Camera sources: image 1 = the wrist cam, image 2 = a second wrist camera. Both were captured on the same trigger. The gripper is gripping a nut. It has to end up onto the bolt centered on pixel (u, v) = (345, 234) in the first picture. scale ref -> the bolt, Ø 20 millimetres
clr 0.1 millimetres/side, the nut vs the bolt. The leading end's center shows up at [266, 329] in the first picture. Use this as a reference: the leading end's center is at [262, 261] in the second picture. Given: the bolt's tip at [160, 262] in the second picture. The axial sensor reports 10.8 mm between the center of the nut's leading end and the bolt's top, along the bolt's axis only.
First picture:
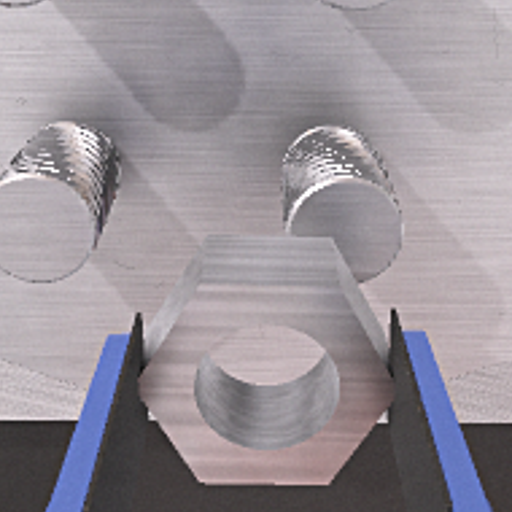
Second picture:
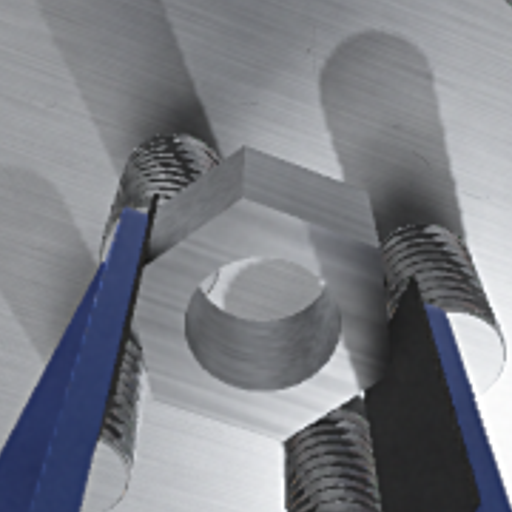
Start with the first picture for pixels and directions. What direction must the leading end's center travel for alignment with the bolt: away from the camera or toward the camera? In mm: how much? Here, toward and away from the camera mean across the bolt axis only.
toward, 10 mm
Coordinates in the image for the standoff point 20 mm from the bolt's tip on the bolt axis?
[357, 288]
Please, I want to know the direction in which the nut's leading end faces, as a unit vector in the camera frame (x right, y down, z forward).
[-0.01, -0.37, 0.93]
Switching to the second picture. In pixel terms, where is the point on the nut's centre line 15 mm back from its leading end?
[263, 318]
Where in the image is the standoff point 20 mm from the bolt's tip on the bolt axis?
[146, 334]
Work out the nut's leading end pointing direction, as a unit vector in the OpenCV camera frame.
[-0.01, -0.37, 0.93]
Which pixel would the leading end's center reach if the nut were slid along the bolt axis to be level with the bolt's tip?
[262, 226]
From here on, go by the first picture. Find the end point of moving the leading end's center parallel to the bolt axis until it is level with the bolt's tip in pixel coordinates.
[266, 298]
